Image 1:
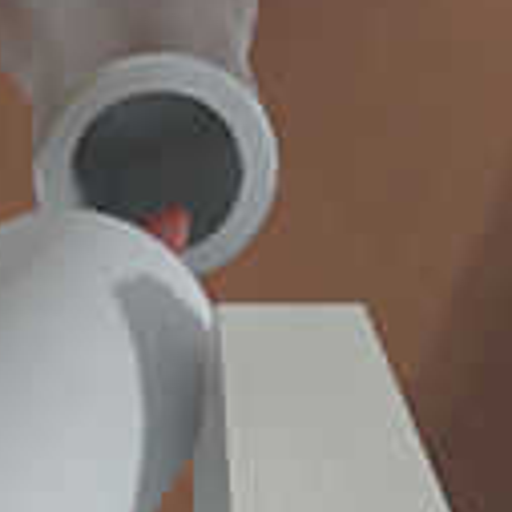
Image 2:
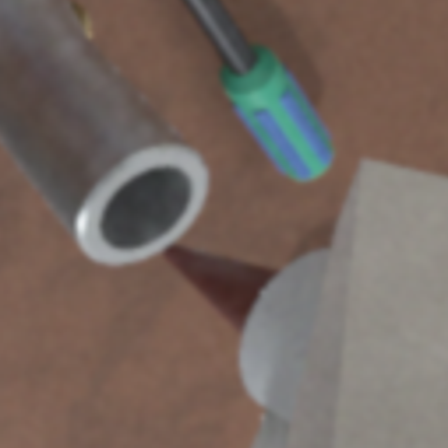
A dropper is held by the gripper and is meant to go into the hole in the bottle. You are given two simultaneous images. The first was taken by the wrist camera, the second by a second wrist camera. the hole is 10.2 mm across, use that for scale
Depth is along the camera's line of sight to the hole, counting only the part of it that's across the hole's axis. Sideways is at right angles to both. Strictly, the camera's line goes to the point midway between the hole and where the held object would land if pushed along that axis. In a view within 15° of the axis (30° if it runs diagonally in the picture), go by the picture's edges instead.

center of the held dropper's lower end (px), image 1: (174, 219)
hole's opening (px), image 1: (156, 175)
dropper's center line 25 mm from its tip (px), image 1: (41, 398)
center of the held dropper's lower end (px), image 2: (170, 251)
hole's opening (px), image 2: (146, 208)
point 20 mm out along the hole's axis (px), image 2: (273, 347)
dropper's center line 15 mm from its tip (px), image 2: (278, 312)
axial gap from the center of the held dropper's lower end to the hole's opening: 5.5 mm
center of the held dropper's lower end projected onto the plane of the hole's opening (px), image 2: (138, 215)
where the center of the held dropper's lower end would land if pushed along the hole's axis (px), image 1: (167, 186)
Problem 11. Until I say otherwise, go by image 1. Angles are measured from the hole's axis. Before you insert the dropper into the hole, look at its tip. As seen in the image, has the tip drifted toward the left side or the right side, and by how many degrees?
The right side, 18 degrees
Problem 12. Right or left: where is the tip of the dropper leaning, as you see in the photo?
right
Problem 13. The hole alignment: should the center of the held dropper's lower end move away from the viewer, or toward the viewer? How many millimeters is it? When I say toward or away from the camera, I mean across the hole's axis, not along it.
toward, 0.8 mm
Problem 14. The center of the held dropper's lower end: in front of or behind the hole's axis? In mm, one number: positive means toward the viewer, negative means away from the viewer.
-0.8
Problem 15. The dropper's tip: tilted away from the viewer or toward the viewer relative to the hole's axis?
away
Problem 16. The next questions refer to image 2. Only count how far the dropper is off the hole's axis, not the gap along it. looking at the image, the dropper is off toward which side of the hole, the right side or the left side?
the left side
